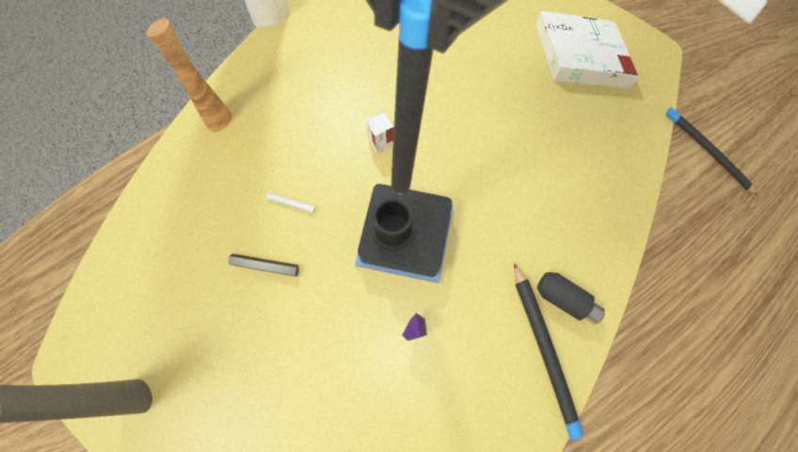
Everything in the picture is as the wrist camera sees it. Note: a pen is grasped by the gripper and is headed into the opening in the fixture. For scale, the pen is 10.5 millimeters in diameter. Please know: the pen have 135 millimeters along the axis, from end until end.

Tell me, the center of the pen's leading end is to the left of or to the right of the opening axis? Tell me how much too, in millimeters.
Right, 4.1 mm
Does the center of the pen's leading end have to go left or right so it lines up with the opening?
Left
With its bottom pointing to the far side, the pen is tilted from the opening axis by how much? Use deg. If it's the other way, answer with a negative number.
1
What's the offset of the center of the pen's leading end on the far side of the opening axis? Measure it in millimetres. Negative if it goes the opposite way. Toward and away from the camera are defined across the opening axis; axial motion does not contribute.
6.4
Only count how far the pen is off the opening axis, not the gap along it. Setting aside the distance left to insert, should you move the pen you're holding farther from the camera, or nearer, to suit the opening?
Nearer
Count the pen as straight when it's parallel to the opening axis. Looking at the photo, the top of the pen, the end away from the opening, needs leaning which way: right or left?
left
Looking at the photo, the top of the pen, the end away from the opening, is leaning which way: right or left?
right
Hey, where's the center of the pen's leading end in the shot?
(399, 194)
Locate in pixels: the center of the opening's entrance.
(392, 215)
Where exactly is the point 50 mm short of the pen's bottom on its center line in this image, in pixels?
(404, 152)
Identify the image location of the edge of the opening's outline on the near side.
(392, 230)
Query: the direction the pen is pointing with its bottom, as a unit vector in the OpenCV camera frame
[-0.04, 0.28, 0.96]
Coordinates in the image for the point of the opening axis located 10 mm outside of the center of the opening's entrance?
(392, 209)
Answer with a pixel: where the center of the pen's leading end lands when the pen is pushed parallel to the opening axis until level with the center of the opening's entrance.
(399, 204)
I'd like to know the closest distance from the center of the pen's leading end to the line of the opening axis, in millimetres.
7.6 mm
